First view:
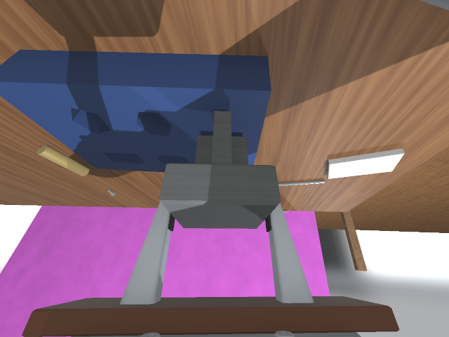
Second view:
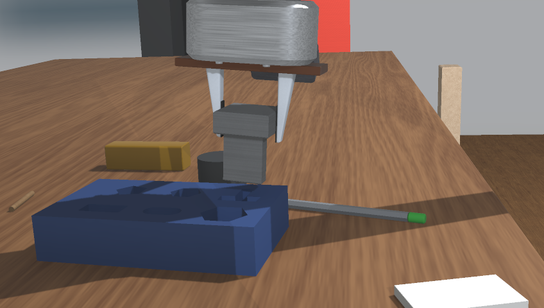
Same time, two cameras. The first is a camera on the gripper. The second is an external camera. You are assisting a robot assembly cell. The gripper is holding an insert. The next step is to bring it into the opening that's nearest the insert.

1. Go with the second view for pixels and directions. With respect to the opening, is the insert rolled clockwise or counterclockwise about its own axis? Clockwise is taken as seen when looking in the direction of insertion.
Clockwise
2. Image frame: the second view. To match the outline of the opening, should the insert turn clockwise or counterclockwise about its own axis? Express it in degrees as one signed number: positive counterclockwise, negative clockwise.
3
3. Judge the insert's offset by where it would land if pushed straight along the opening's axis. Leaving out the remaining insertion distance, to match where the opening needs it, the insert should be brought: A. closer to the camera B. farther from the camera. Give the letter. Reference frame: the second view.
A
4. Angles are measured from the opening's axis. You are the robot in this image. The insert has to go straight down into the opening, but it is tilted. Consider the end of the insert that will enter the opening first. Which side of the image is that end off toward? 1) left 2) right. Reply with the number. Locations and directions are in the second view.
1
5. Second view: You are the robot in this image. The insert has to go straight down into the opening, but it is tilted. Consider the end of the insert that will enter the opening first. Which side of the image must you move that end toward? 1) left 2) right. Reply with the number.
2
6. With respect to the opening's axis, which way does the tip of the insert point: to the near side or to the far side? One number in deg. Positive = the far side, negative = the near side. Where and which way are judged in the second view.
1
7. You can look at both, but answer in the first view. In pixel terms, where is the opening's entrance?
(220, 127)
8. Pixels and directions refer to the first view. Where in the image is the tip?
(222, 130)
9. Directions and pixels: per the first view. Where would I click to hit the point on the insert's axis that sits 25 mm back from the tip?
(221, 167)
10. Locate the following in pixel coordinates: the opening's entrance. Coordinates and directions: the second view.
(242, 194)
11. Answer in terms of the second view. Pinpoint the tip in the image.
(248, 177)
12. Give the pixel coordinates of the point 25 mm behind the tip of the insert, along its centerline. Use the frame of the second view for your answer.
(249, 144)
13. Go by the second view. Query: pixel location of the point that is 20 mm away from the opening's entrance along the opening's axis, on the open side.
(241, 168)
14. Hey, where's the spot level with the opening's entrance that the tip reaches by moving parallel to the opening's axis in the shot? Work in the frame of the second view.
(249, 191)
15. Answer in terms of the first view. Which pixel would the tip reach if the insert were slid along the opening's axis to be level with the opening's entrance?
(223, 117)
